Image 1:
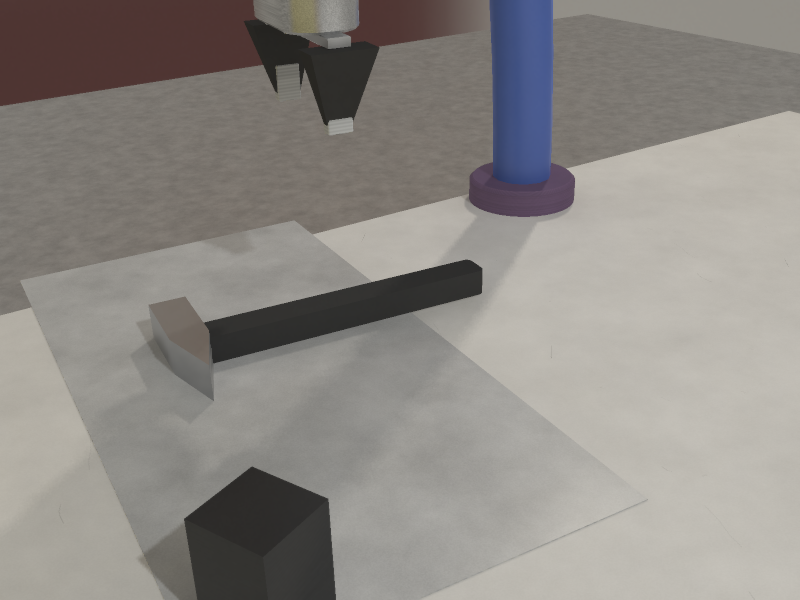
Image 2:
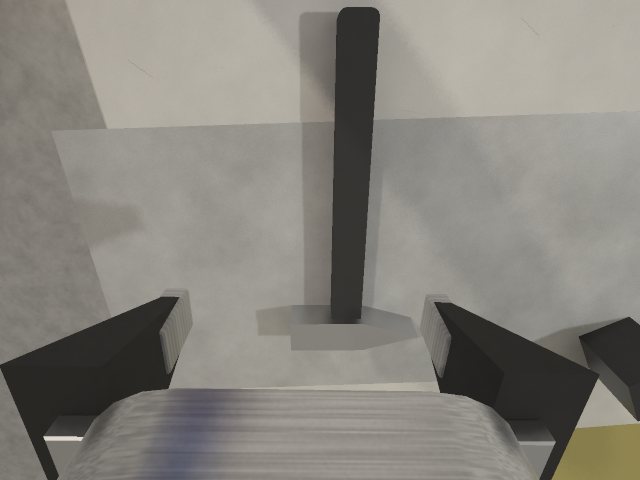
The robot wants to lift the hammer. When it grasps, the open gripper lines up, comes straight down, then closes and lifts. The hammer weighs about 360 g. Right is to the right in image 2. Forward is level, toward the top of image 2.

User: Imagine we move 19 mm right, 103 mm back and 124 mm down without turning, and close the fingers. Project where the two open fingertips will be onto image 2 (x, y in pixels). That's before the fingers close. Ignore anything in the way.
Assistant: (284, 324) and (388, 326)

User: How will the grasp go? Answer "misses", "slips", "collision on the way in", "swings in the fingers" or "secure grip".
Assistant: collision on the way in

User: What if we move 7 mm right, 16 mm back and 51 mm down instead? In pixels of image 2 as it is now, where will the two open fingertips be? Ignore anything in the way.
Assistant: (242, 273) and (405, 276)

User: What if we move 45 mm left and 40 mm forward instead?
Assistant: (18, 194) and (288, 201)
